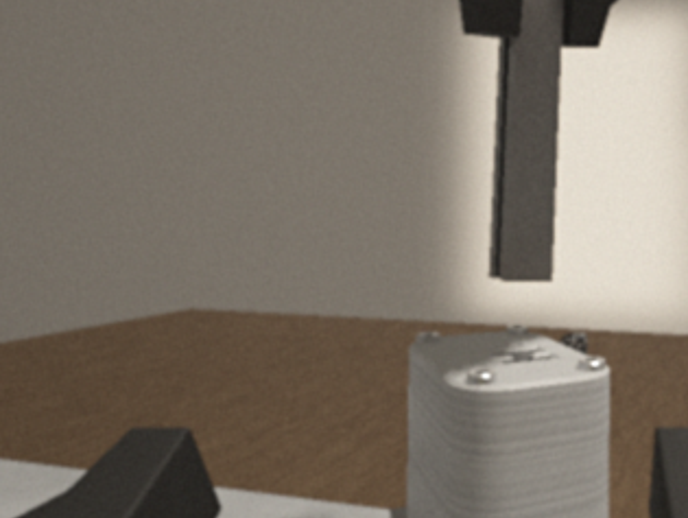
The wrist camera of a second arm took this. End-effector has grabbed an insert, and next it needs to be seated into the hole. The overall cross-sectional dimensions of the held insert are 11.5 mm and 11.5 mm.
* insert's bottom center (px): x=520, y=279
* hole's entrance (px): x=522, y=354
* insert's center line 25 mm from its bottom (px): x=524, y=172
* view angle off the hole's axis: 77 degrees
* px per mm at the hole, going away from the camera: 1.0
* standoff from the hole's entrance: 17.3 mm
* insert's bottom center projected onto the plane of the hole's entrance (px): x=519, y=353
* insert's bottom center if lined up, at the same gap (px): x=522, y=279
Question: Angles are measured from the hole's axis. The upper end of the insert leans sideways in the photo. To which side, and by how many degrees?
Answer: Right, 2°
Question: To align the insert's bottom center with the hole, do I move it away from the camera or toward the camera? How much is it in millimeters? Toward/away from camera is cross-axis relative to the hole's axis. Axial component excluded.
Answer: Hard to tell from this view: probably between 4.0 mm toward and 6.0 mm away. I'd look again from closer, or from another side.
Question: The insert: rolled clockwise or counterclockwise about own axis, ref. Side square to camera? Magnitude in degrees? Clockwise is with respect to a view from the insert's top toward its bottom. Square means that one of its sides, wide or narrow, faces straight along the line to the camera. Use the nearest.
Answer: 22 degrees counterclockwise
